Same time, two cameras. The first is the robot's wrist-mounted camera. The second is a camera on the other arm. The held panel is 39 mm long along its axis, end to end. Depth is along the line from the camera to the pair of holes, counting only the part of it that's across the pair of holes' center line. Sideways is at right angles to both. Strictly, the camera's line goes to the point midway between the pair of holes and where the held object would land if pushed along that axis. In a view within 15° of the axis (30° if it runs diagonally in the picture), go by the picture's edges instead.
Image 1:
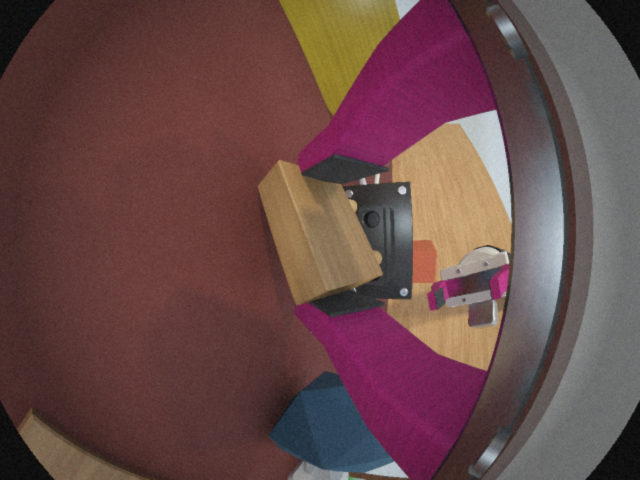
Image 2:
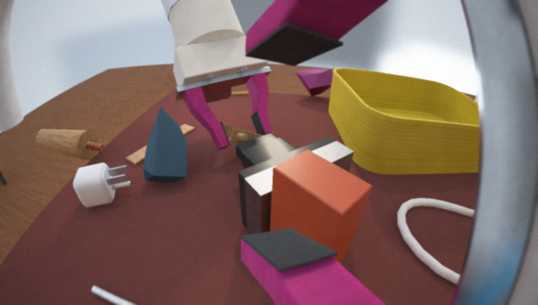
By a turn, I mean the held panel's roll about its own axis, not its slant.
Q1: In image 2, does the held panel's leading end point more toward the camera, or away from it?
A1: Toward

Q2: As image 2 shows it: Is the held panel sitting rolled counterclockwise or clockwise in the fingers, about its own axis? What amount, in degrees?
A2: Clockwise, 30 degrees
